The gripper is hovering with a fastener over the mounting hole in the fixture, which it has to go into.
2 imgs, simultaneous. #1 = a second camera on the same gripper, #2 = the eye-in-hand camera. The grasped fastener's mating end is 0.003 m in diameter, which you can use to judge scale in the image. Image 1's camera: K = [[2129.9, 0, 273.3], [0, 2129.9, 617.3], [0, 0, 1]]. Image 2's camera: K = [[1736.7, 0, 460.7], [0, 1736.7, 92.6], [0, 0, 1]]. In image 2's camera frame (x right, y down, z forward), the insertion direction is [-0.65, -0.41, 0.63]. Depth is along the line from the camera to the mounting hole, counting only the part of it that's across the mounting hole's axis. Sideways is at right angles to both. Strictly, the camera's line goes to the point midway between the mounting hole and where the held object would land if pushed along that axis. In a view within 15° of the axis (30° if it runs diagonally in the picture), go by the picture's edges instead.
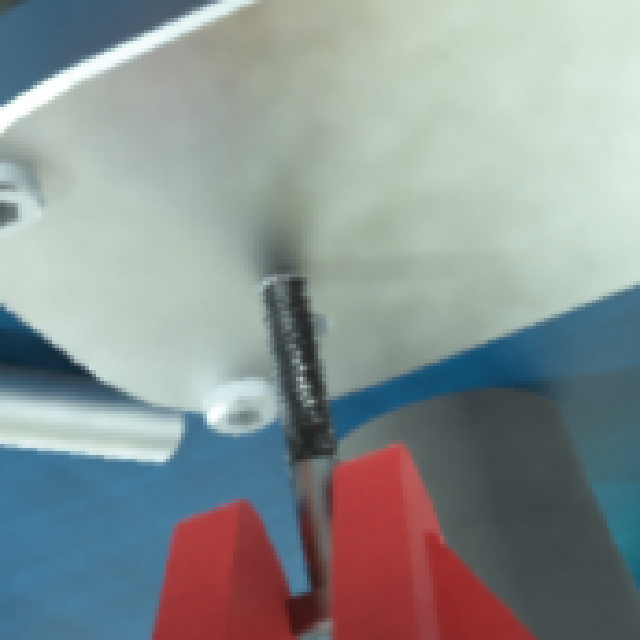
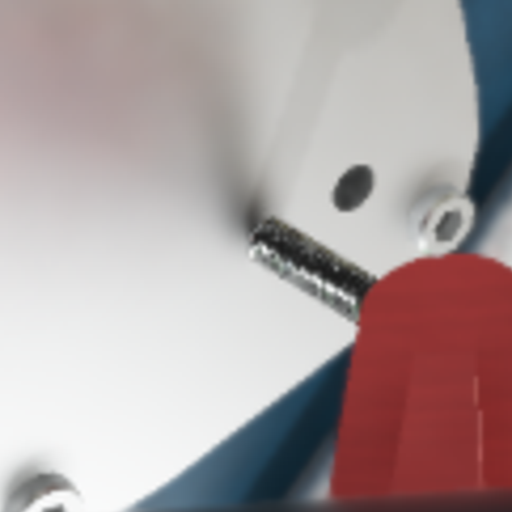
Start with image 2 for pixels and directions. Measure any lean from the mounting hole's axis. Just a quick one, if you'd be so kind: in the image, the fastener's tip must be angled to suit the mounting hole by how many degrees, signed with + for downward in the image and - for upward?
-6°
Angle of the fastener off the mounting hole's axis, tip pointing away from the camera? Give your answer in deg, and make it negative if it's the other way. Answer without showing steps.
-10
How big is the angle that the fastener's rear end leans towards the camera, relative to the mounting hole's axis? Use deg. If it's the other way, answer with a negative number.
-10
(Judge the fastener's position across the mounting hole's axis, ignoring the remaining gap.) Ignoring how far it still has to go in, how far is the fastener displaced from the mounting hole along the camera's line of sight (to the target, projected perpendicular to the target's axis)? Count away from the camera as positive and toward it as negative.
-4.2 mm
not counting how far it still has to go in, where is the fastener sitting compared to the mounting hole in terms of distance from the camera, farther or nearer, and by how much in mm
nearer, 4.2 mm
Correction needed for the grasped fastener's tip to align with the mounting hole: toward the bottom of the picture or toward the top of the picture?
up
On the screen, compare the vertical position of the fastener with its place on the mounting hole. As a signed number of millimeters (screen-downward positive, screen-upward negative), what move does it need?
-5.6 mm
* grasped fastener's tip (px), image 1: [282, 282]
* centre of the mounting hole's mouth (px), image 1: [304, 329]
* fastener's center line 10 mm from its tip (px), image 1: [313, 457]
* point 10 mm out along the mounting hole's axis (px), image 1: [342, 483]
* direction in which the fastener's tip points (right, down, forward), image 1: [-0.17, -0.98, 0.15]
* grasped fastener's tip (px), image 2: [263, 238]
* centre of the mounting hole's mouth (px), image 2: [353, 188]
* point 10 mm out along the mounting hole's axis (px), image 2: [461, 266]
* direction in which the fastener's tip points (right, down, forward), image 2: [-0.78, -0.40, 0.47]
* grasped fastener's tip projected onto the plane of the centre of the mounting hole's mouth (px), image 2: [259, 234]
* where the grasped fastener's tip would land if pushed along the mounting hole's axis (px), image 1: [280, 275]
